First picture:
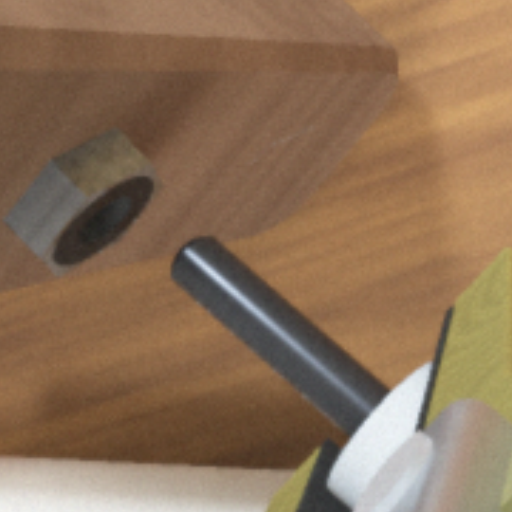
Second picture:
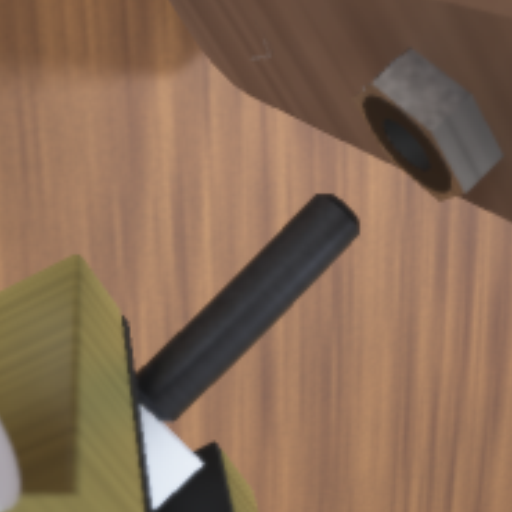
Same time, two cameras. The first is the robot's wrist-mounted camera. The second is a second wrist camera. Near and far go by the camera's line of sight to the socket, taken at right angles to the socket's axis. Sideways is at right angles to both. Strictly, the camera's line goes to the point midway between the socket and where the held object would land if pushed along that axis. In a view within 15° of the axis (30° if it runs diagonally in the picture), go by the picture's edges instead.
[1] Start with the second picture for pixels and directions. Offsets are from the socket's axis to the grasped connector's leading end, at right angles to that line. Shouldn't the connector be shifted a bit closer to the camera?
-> Yes
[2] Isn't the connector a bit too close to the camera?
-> No
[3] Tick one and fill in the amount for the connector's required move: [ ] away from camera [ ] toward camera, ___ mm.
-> Toward camera, 2.5 mm
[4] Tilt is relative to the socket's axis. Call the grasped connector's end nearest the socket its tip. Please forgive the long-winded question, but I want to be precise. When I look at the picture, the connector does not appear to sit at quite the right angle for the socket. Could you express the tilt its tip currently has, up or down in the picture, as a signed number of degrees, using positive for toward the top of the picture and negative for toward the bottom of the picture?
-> +6°
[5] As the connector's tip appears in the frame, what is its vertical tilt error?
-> Tip tilted up
